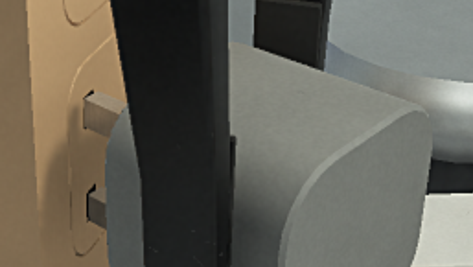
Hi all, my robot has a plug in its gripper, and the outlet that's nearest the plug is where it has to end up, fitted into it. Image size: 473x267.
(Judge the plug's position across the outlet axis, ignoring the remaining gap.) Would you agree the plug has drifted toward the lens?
Yes
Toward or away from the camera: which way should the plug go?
Away from the camera
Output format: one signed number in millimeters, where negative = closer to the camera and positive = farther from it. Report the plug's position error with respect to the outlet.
-7.5
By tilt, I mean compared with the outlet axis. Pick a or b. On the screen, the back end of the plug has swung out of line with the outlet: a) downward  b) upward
a
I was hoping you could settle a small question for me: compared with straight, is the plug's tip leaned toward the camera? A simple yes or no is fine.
No
